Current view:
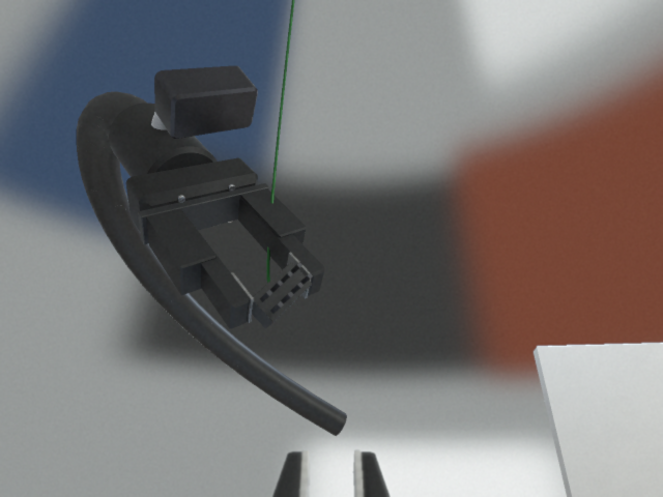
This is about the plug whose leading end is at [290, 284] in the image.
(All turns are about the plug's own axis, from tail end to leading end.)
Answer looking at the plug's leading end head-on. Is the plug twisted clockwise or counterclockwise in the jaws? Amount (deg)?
19 deg counterclockwise

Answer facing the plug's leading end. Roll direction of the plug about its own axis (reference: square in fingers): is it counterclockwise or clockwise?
counterclockwise

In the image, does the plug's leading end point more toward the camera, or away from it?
toward

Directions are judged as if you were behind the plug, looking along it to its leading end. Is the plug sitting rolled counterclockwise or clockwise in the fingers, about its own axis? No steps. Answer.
clockwise
